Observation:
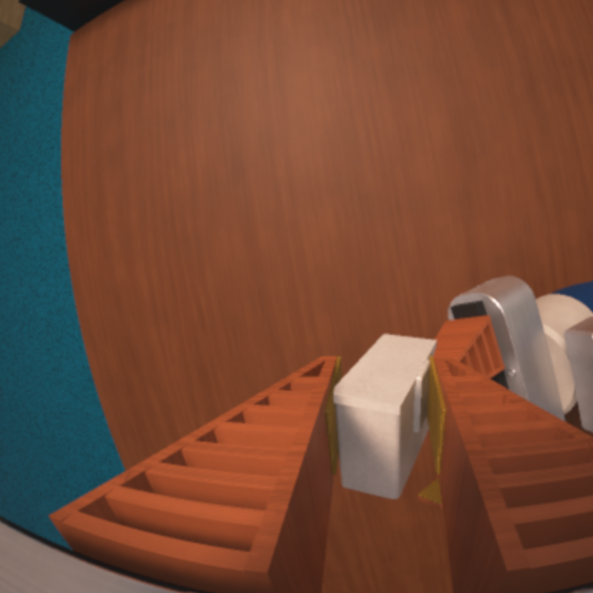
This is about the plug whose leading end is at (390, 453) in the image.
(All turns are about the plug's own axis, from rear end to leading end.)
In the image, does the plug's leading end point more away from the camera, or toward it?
Away
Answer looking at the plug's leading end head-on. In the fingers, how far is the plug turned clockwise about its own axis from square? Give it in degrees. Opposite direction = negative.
-19
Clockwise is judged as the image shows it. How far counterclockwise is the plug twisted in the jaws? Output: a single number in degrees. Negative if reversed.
-19
